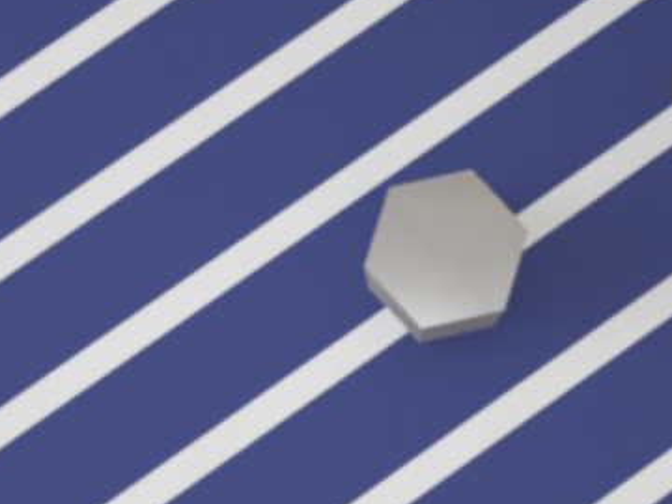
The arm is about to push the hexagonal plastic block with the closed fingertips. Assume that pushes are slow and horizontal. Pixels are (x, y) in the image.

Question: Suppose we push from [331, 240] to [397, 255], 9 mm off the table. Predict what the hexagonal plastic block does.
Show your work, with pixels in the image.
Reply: In the image, it goes mostly right.
The center of mass is at [444, 260]. Projected to the push's height, it's at [442, 266].
The push's line passes through the center of mass.
Pushing right, through the center of mass, slides it with almost no turn.
Answer: It slides along with almost no turn.
